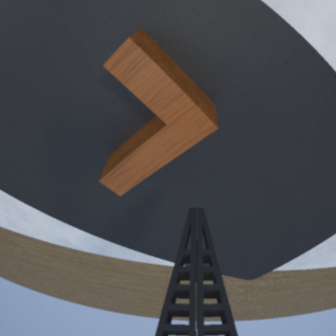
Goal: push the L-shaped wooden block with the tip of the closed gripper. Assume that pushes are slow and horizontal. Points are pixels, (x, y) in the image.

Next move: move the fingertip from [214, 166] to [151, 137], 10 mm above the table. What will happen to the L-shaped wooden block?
It slides, and turns clockwise by about 20° (seen from above).
